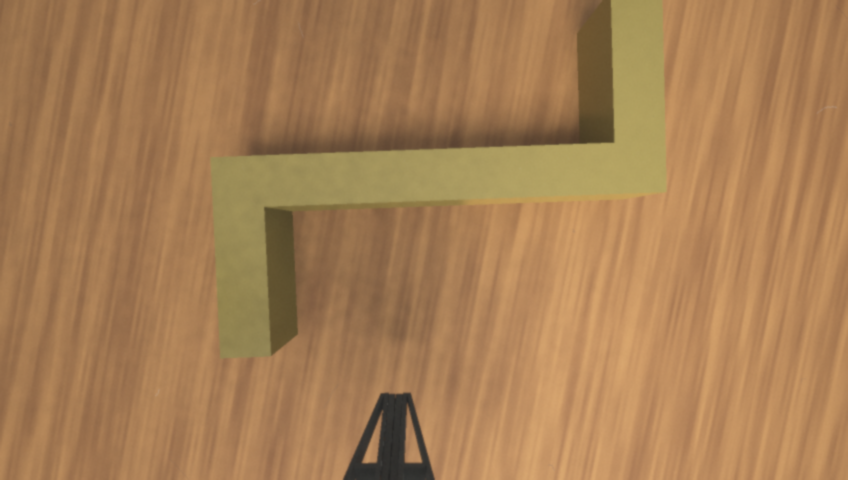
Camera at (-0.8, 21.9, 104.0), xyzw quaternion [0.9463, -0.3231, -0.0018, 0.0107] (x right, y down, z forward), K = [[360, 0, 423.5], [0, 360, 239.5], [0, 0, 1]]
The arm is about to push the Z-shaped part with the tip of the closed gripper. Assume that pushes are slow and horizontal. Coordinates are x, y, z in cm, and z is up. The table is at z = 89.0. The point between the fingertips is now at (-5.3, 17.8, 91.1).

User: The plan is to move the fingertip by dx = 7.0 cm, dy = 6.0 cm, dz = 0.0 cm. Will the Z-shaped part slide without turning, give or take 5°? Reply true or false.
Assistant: true
